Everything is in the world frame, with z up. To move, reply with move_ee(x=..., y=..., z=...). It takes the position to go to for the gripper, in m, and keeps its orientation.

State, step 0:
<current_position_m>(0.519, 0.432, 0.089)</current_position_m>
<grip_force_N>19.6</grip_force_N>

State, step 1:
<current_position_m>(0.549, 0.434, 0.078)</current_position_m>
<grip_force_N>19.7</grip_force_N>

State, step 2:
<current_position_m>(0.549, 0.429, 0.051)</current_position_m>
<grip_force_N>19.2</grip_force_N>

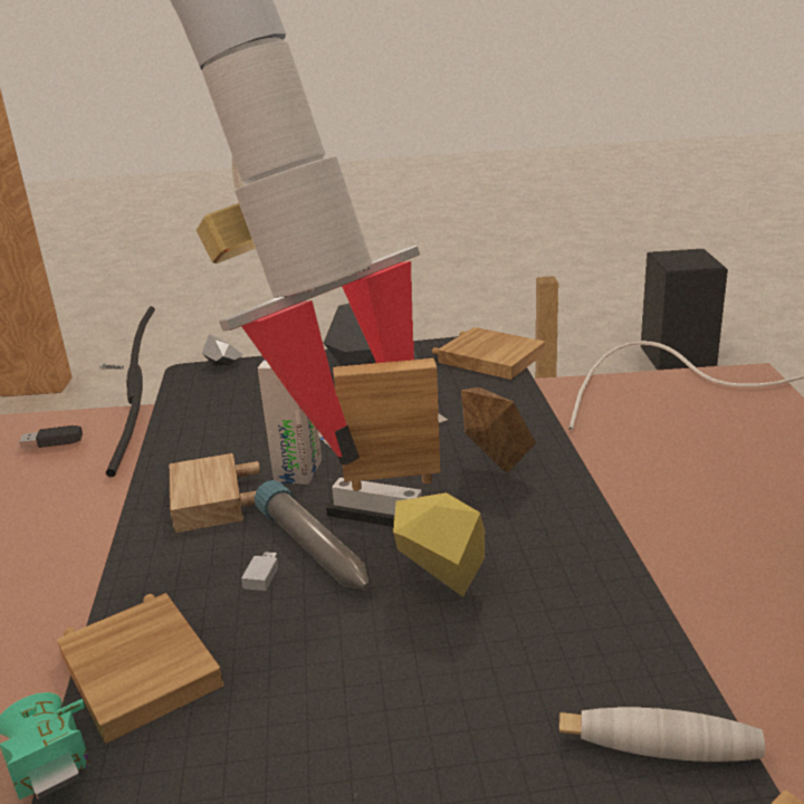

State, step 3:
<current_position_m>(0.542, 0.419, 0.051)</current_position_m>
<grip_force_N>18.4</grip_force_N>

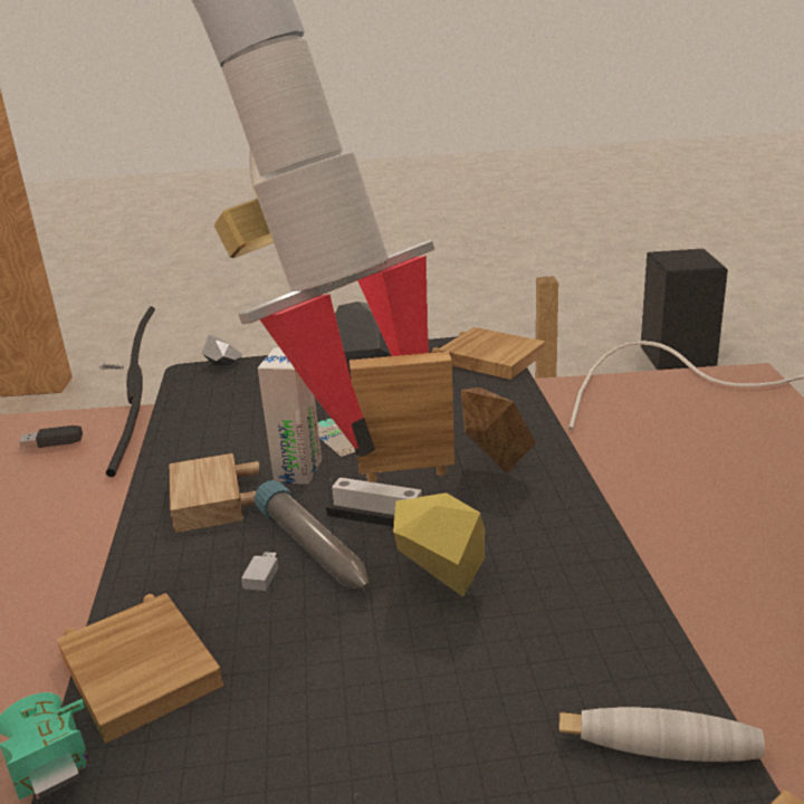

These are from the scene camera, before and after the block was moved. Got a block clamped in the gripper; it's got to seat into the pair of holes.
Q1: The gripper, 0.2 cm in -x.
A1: move_ee(x=0.540, y=0.419, z=0.051)
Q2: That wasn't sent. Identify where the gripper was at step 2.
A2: (0.549, 0.429, 0.051)
